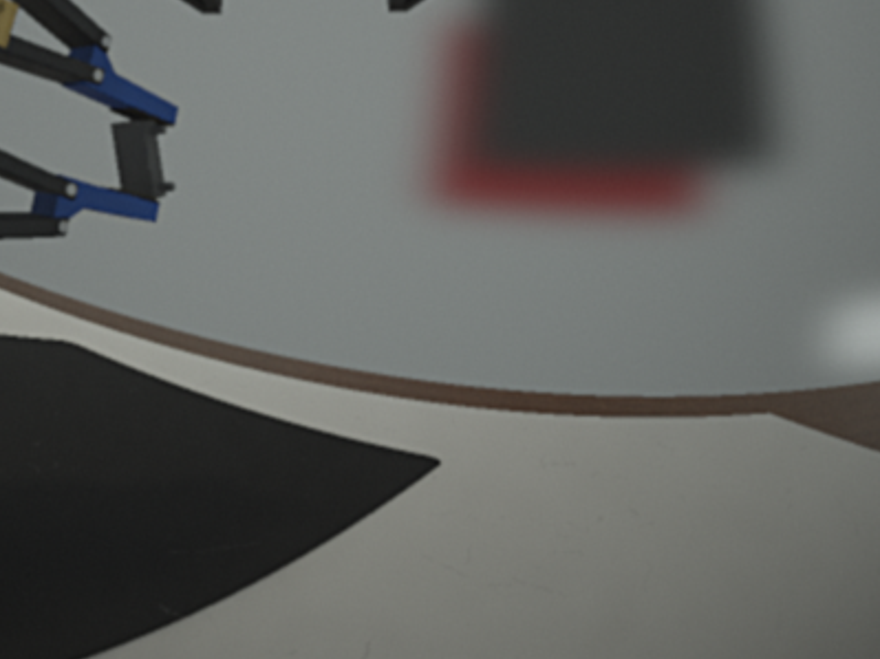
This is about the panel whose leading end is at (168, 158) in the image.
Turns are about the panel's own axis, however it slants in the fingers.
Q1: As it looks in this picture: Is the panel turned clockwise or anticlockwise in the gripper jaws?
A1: Anticlockwise

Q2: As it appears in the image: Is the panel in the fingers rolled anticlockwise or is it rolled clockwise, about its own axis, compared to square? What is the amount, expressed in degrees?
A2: Anticlockwise, 25°

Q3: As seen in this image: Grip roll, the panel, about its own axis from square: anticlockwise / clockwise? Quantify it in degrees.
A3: Anticlockwise, 25°

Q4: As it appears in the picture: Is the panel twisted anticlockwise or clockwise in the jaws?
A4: Anticlockwise
